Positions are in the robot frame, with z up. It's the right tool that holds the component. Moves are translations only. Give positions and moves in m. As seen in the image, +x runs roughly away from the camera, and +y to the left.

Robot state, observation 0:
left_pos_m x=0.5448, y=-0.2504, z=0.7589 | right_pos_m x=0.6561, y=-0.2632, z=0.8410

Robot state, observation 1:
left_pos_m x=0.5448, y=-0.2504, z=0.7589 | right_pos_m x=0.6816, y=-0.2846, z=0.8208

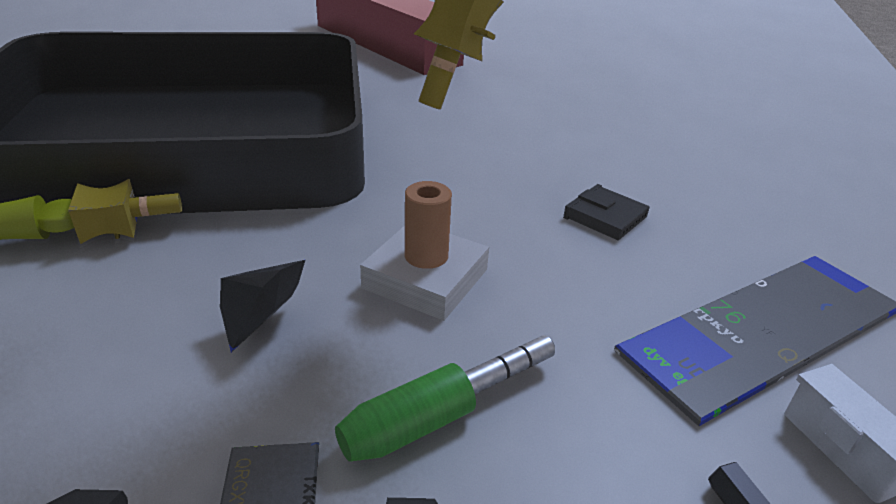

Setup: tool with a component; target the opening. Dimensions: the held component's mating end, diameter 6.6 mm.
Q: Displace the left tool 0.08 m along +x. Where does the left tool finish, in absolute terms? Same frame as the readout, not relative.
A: x=0.6248, y=-0.2504, z=0.7589
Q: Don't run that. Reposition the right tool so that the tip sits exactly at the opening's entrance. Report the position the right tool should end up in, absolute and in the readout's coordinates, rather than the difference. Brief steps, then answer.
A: Now at x=0.6816, y=-0.2846, z=0.8208
Move by x=0.0023, y=-0.0003, z=-0.0280
x: 0.6816 + 0.0023 = 0.6839
y: -0.2846 - 0.0003 = -0.2849
z: 0.8208 - 0.0280 = 0.7928
Answer: x=0.6839, y=-0.2849, z=0.7928
